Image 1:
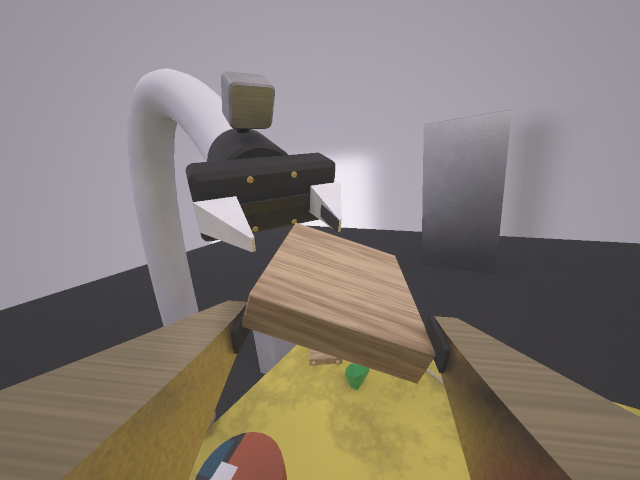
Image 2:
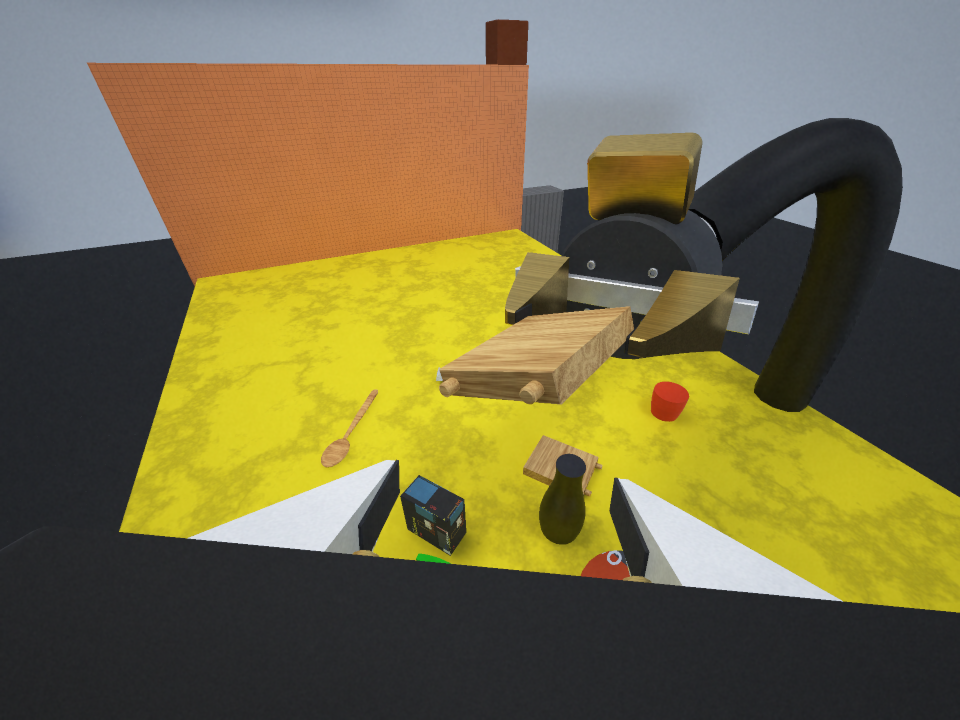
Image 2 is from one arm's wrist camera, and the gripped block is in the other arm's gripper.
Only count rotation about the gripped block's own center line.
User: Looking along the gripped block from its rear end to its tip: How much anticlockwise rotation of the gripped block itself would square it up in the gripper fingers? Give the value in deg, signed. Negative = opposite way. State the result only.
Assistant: +16

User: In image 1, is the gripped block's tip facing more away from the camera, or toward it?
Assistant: Away

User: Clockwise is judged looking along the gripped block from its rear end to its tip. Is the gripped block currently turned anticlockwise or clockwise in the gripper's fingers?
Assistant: Clockwise
